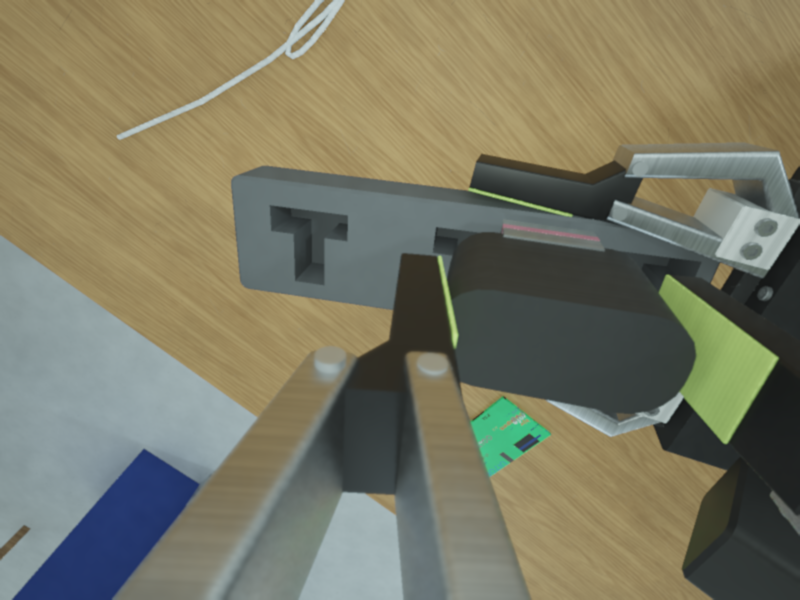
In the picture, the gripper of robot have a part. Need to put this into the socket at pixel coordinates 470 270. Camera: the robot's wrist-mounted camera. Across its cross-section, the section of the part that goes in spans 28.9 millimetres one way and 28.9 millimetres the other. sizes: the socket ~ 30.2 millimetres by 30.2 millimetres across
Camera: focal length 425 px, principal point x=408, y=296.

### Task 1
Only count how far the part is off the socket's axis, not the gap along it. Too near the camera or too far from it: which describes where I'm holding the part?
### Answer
Too near the camera.

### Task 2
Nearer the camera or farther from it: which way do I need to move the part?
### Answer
Farther from it.

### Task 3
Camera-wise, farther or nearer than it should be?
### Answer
Nearer

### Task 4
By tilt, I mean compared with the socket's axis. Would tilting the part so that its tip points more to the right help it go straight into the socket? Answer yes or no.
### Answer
no

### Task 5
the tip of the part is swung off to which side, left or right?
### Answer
right

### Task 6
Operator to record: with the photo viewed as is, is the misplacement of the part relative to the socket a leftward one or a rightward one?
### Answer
Rightward
